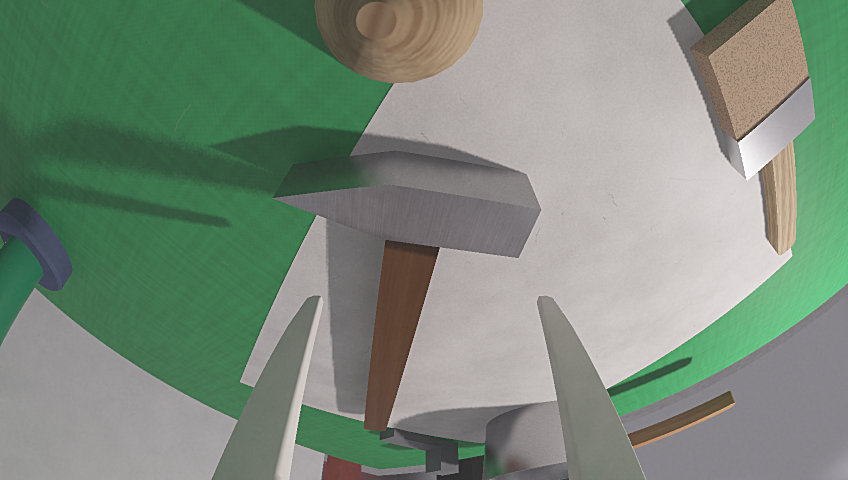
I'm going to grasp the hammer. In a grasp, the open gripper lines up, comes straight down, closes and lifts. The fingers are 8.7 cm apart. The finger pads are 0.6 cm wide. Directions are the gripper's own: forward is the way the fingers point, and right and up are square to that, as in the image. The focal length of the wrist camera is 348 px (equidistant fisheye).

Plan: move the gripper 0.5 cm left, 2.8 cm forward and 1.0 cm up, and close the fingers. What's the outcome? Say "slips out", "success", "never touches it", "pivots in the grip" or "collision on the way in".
success

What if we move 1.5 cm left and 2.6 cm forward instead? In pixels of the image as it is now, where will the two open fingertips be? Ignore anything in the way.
(303, 255) and (493, 255)

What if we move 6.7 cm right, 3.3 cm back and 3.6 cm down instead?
(485, 410) and (656, 388)

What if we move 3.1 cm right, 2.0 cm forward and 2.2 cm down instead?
(403, 296) and (577, 292)

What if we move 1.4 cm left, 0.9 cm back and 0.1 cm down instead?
(286, 317) and (507, 321)

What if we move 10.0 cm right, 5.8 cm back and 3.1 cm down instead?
(571, 456) and (721, 416)

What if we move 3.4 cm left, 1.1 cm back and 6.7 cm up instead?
(169, 179) and (469, 164)
